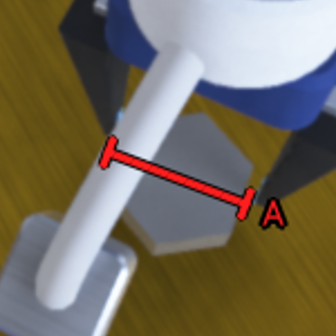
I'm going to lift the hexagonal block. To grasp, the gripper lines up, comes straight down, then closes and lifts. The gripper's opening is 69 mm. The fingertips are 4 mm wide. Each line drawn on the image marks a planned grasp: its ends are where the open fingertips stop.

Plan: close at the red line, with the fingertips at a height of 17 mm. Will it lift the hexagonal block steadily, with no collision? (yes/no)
yes
